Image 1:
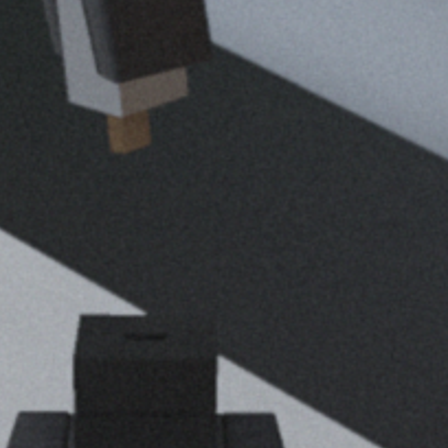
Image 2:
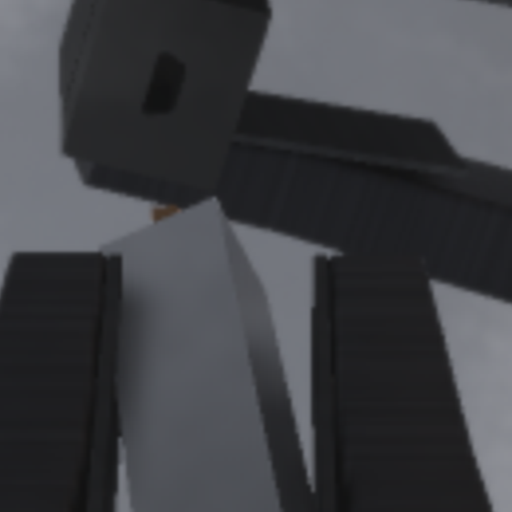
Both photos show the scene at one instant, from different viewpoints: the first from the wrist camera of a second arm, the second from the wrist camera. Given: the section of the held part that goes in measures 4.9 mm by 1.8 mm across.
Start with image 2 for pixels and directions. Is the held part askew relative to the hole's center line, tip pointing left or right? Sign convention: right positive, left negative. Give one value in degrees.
-2

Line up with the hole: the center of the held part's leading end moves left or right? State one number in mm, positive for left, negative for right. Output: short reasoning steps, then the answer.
Tip at [175, 227], hole at [165, 85]
Gap along the axis ≈ 22.8 mm
Pushed straight in, it lands at [161, 101]
Its miss has a component of 5.7 px left
Scale that way ≈ 12.28 px/mm
Offset = 5.7 / 12.28 = 0.5 mm
Final answer: -0.5

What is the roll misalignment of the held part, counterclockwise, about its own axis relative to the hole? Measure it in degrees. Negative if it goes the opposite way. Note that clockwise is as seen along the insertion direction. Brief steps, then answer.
Across its tip, its midline runs from [163, 232] to [186, 222]
Matched to the hole, that would run from [163, 225] to [187, 229]
So it's rolled about 41° counterclockwise
Final answer: 41

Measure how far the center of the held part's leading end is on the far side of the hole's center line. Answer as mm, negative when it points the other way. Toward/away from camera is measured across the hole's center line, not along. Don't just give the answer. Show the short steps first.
Image 2: tip at [175, 227], hole at [165, 85]
Image 1: tip at [133, 146], hole at [146, 336]
Let g be the gap along the axis, d the offset away from image 2's camera, and s the offset to the right in image 2
s ≈ -0.5 mm
In image 2 it looks 10.3 mm out along the axis: 0.4 g + 0.92 d = 10.3
In image 1 it looks 20.9 mm out along the axis: 0.92 g - 0.14 d - 0.37 s = 20.9
Solving: g = 22.7 mm, d = 1.3 mm
Final answer: 1.3

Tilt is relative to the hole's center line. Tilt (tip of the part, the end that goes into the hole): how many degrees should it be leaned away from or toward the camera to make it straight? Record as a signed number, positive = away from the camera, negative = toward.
6°

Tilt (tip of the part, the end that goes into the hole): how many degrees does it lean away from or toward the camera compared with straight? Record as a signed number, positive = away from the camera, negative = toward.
-6°
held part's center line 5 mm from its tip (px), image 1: [128, 102]
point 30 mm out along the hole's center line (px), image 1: [146, 81]
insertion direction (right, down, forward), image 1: [-0.01, 0.92, 0.39]
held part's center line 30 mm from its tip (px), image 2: [222, 489]
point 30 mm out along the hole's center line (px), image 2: [185, 256]
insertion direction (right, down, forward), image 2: [-0.10, -0.45, 0.89]
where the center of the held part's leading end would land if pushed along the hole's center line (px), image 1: [134, 336]
